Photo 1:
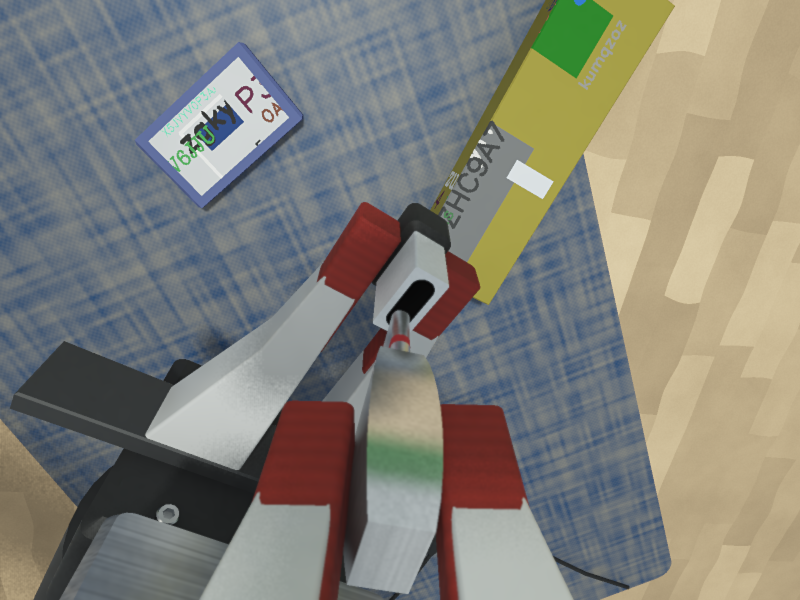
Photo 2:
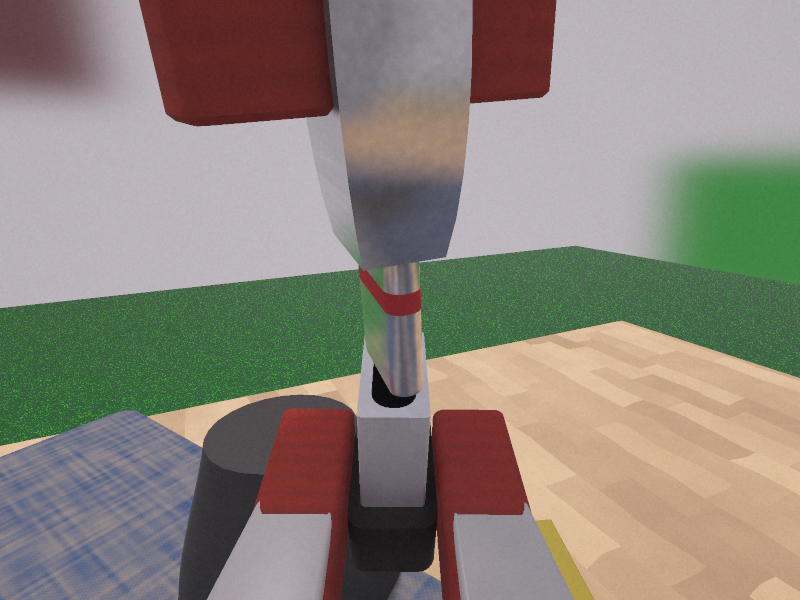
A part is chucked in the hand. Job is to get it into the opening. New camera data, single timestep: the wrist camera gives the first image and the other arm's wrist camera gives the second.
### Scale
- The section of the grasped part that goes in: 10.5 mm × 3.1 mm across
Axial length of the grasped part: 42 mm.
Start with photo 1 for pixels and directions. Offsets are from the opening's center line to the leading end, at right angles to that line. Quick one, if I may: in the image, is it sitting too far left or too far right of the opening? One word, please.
left
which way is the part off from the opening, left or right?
left
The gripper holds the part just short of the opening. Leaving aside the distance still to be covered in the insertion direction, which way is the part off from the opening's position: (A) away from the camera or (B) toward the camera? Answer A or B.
A
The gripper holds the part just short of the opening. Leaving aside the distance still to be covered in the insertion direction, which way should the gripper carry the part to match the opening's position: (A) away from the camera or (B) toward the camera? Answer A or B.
B
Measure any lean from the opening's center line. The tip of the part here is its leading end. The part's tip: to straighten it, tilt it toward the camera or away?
Toward, by 7°.
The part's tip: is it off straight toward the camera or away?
Away, by 7°.
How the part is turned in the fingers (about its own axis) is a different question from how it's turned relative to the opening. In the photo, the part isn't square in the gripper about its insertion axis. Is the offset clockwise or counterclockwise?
Clockwise
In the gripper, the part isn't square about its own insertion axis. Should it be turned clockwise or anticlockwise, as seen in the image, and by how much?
anticlockwise, 13°
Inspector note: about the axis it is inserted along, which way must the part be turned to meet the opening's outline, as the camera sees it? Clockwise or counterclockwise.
clockwise
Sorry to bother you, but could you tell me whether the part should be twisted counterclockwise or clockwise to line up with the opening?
Clockwise
